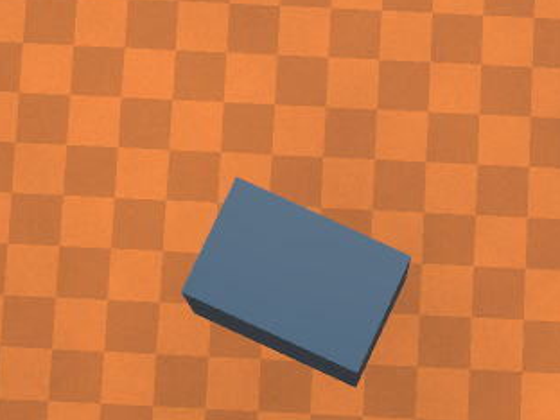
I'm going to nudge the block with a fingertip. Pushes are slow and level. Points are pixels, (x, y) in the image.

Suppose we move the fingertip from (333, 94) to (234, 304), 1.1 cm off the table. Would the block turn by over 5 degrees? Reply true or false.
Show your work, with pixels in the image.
In the image, it goes mostly down.
The center of mass is at (298, 285).
The push's line passes left of the center of mass.
Pushing down, left of the center of mass, turns it counterclockwise.
Answer: true
